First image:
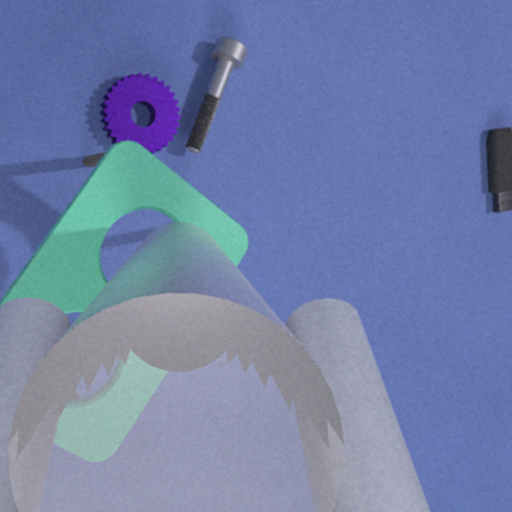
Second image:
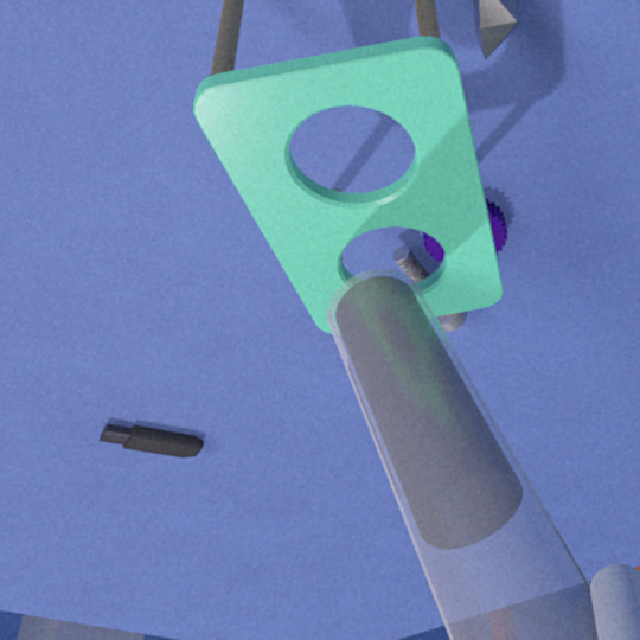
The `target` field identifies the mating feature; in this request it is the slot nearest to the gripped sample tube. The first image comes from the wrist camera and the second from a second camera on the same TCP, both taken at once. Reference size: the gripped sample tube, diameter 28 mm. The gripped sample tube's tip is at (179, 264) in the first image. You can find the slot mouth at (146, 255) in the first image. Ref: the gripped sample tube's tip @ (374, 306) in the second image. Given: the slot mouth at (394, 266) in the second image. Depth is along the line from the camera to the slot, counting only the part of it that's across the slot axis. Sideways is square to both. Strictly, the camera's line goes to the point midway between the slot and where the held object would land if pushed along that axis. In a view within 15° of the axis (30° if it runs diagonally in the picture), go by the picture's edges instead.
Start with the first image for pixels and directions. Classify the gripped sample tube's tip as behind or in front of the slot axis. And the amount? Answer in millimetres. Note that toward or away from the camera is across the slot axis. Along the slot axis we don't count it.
7.7 mm behind

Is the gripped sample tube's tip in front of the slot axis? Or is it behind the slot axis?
Behind

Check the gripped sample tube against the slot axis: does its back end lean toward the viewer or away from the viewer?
Toward

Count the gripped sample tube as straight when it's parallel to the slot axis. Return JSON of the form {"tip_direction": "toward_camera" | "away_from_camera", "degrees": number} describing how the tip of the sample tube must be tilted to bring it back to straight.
{"tip_direction": "toward_camera", "degrees": 20}

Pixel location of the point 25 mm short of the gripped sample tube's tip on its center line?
(179, 274)

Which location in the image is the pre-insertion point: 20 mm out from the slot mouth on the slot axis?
(165, 262)

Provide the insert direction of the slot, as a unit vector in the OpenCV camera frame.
[-0.38, -0.11, 0.92]

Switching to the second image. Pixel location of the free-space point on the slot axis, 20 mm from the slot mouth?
(398, 318)

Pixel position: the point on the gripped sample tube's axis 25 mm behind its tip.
(400, 359)

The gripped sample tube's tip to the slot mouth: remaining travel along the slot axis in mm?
11.7 mm

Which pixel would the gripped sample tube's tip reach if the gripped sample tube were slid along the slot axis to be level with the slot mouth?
(373, 276)

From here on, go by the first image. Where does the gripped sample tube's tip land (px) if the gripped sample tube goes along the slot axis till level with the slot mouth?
(167, 260)

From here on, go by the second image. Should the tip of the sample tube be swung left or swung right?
It should be swung right.

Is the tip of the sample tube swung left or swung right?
It's swung left.
